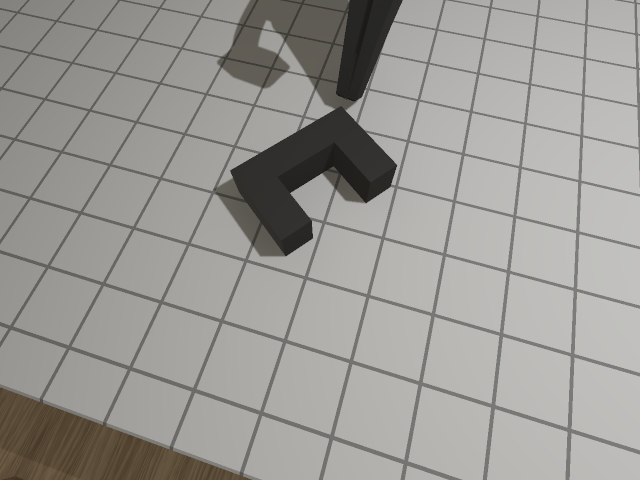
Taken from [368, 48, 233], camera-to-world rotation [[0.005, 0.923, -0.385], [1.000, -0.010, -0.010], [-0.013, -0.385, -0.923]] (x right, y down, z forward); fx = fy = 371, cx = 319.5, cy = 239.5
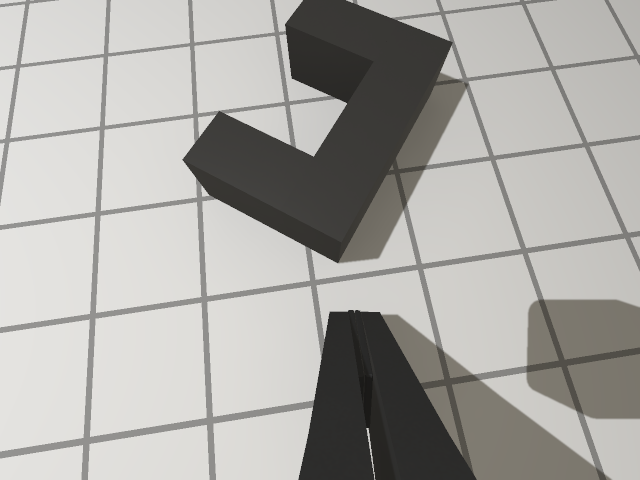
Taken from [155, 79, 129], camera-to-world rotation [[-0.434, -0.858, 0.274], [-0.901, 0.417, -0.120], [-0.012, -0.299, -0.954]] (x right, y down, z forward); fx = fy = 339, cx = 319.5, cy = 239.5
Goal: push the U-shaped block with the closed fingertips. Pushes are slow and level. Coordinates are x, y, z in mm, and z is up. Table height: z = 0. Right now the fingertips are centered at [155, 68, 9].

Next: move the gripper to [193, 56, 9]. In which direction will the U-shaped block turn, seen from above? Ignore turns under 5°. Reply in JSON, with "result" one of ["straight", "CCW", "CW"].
{"result": "straight"}

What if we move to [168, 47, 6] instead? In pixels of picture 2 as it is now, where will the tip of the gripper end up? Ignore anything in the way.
[388, 274]

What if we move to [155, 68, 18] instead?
[355, 330]
